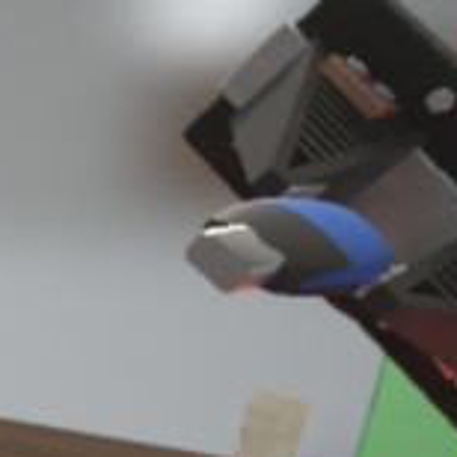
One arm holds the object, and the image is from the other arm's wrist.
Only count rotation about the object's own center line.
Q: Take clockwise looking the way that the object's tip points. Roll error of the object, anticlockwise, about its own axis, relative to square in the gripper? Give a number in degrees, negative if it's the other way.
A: -7
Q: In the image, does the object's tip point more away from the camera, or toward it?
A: toward
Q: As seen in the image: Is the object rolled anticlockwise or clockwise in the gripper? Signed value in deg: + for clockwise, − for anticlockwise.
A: -7
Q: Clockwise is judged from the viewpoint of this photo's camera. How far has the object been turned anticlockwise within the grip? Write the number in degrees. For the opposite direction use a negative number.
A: 7
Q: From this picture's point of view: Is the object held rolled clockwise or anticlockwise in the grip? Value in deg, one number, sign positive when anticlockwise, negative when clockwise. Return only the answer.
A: 7
